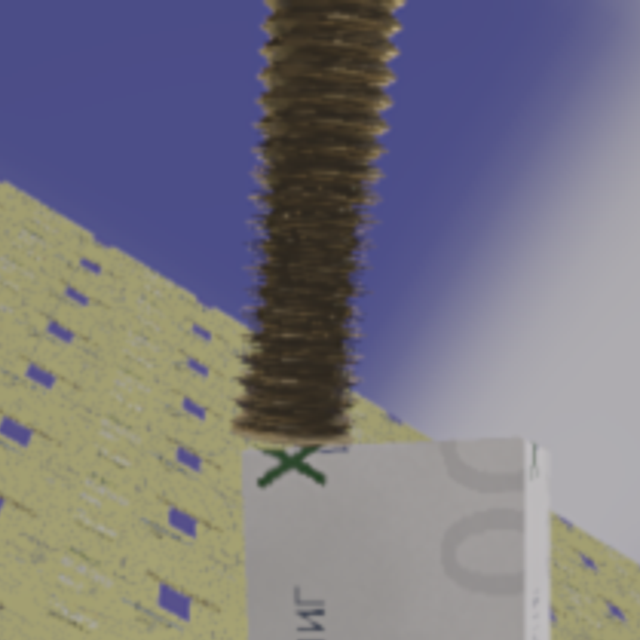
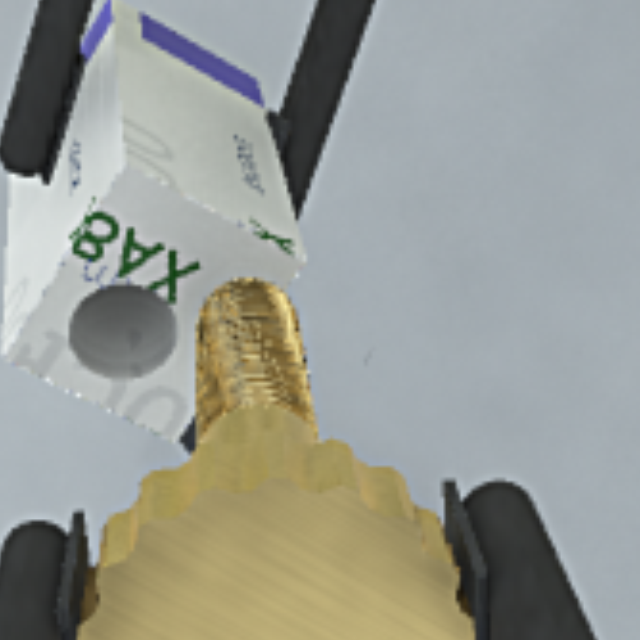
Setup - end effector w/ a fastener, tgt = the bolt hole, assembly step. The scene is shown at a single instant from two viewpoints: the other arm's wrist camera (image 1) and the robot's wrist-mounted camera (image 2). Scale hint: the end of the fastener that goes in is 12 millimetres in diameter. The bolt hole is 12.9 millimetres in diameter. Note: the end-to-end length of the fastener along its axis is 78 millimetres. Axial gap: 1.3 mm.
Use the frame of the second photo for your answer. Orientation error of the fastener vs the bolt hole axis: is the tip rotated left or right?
right

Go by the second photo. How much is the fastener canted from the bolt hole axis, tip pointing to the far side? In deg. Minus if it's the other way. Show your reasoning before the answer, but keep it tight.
If it were straight, the fastener would be seen about 30° from end-on
It's seen about 18° from end-on
Its tail end leans 30 - 18 = 12° to the near side, so its tip points to the far side
Answer: +12

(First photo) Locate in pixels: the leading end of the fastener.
(291, 438)

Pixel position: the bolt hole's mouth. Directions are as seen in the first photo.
(430, 451)

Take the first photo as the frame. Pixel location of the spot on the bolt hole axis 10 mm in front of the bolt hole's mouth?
(428, 344)

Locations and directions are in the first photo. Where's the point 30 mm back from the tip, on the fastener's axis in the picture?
(326, 80)

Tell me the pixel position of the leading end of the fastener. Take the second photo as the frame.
(247, 325)

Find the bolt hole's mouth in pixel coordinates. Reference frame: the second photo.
(123, 332)

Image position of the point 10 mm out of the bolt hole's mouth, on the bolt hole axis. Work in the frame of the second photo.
(126, 377)

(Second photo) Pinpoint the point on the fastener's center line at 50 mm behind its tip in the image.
(262, 503)

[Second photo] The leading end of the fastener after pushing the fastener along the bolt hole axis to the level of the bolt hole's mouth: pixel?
(246, 319)

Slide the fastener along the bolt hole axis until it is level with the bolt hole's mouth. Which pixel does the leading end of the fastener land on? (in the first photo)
(292, 453)
